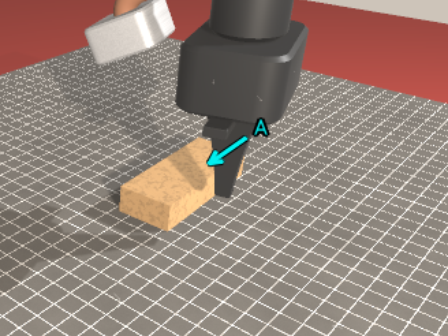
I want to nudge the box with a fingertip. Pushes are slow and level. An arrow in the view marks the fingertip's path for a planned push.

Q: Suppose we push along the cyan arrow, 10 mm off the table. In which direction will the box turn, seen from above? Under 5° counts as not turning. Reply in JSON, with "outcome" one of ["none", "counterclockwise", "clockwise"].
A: {"outcome": "none"}
